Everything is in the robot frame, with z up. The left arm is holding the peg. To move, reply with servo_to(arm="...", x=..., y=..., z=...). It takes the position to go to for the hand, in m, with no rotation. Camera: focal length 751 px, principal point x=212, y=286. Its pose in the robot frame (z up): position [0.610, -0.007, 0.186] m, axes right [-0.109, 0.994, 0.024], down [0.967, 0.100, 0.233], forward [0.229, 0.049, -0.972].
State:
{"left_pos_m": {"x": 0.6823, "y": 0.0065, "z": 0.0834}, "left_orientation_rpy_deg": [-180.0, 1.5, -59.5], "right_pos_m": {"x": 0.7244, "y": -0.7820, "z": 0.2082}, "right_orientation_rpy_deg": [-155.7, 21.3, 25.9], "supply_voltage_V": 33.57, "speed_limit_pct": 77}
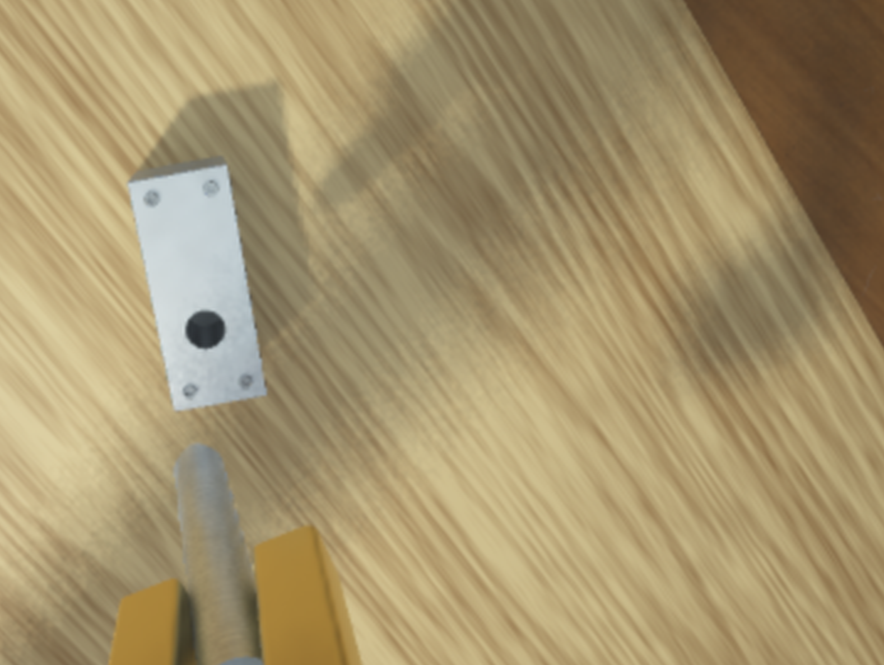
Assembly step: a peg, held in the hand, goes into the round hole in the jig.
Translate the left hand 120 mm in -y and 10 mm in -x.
servo_to(arm="left", x=0.6723, y=-0.1135, z=0.0834)
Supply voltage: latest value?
33.57 V
